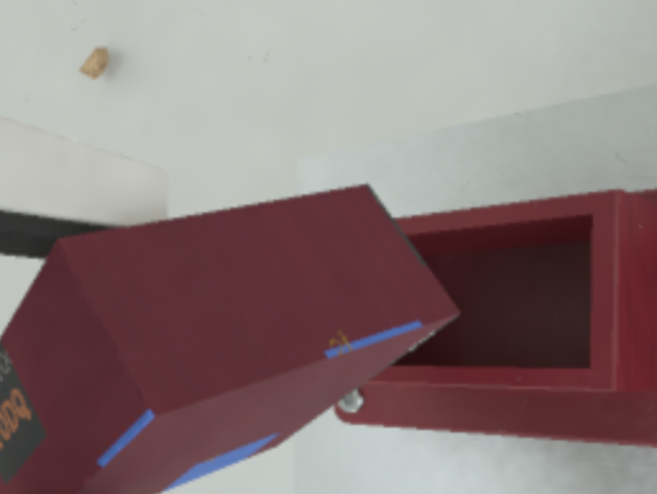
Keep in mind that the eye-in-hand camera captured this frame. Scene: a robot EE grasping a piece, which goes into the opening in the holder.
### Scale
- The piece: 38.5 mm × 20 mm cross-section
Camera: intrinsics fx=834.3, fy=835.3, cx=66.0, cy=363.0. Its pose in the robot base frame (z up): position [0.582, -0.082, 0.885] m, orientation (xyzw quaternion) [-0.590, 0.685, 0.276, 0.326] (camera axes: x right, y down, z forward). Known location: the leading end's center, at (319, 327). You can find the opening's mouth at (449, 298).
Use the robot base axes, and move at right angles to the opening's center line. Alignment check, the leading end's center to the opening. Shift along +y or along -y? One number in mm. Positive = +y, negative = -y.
-6.0

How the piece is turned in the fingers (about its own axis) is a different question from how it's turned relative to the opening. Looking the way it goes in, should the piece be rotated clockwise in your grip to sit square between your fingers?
Yes

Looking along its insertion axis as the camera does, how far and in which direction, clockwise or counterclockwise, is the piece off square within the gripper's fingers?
It's 31° counterclockwise off square in the fingers.

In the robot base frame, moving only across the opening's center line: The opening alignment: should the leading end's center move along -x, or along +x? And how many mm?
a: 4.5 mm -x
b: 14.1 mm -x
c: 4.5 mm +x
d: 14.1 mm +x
c

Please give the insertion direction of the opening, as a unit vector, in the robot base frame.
[0.00, 0.00, -1.00]

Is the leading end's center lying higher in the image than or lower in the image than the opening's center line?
Lower

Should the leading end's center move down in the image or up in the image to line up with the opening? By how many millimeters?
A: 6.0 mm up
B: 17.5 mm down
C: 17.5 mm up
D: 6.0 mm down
A

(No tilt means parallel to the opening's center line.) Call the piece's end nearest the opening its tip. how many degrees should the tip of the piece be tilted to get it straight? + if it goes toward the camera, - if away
-5°

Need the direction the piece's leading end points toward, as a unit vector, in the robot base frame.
[0.21, -0.15, -0.97]

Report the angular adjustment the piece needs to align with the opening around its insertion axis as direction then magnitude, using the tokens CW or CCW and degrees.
CW 32

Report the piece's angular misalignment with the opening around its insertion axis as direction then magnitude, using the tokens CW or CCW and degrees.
CCW 32

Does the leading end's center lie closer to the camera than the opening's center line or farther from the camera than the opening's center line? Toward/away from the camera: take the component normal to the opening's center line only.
Farther

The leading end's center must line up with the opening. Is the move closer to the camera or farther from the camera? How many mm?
4.5 mm closer

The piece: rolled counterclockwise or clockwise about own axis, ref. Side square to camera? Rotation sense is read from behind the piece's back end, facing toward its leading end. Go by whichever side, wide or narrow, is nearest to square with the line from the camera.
Counterclockwise

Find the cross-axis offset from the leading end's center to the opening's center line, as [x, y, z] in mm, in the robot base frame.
[4.5, -6.0, 0.0]
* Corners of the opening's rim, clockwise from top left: (337, 242), (592, 213), (590, 369), (335, 365)
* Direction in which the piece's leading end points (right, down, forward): [0.82, -0.23, 0.52]

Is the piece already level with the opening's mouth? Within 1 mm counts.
No
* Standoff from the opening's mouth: 27.2 mm
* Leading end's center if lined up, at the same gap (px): (353, 287)
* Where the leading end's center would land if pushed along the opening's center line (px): (417, 333)
